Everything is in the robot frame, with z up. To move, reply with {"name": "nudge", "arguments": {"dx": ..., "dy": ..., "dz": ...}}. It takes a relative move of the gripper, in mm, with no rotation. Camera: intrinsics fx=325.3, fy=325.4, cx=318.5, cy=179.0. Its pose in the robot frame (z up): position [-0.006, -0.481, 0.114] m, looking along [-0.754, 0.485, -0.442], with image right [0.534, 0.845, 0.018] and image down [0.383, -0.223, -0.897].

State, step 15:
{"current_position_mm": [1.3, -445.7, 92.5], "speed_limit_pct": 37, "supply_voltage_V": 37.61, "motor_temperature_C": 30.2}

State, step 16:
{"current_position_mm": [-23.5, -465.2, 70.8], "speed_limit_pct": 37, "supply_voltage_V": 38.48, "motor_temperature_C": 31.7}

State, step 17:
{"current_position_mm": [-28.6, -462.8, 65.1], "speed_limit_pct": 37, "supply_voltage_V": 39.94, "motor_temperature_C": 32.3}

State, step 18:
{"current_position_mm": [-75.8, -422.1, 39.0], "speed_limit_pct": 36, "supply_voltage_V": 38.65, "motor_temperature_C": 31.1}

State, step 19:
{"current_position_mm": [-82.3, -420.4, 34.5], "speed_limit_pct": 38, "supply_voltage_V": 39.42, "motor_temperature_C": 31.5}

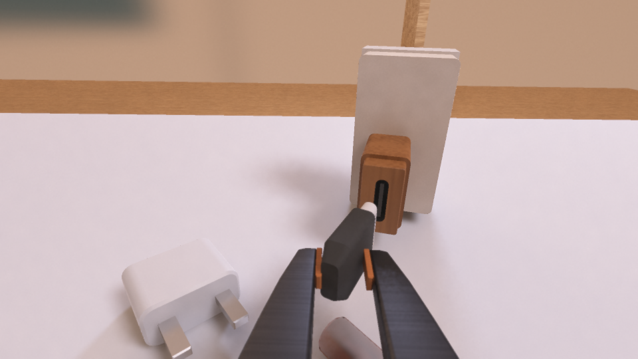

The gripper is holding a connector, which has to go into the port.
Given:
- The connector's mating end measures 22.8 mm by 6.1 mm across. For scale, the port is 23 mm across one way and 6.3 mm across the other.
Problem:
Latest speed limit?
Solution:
38%
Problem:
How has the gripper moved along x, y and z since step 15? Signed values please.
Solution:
[-83.6, 25.3, -58.0]
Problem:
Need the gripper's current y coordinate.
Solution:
-420.4
